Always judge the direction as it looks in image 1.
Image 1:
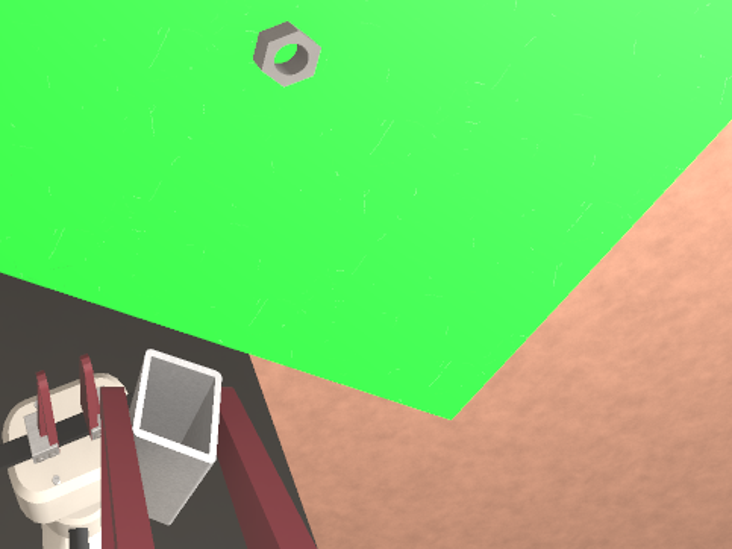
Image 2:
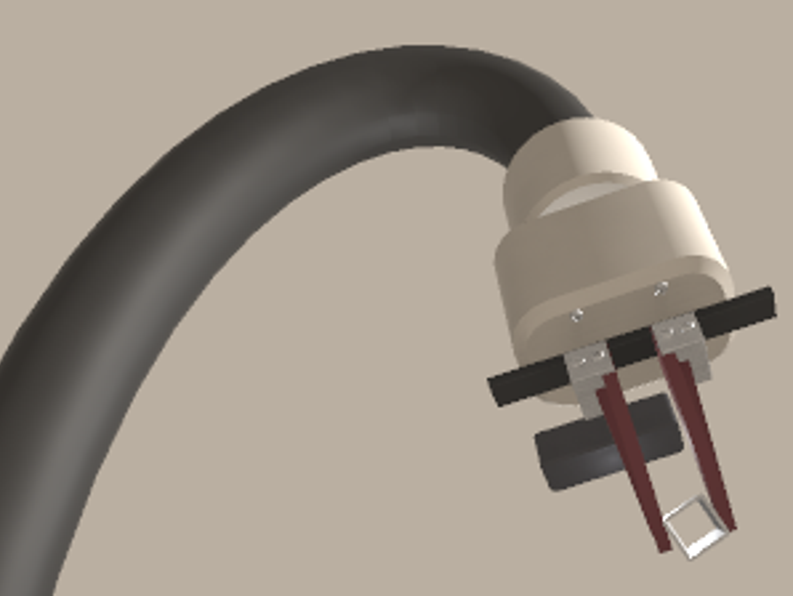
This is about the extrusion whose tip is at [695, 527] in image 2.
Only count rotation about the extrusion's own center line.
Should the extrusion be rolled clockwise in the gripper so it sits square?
No
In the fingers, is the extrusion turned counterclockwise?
No
